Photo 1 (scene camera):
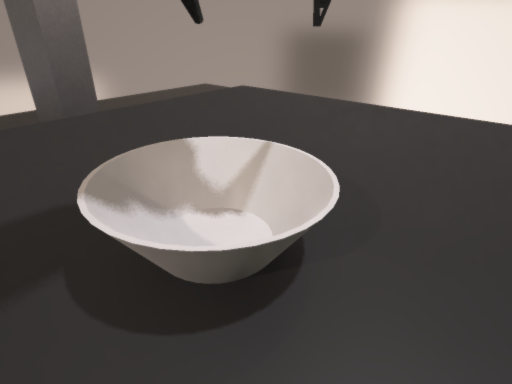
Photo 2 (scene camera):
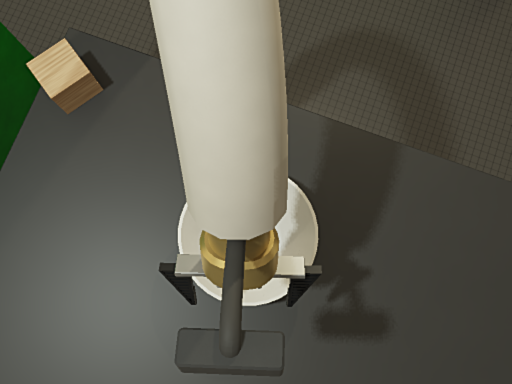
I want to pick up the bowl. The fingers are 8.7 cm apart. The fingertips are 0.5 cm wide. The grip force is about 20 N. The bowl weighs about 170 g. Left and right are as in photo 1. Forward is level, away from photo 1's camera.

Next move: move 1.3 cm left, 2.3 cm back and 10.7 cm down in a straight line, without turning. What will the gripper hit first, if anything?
The bowl
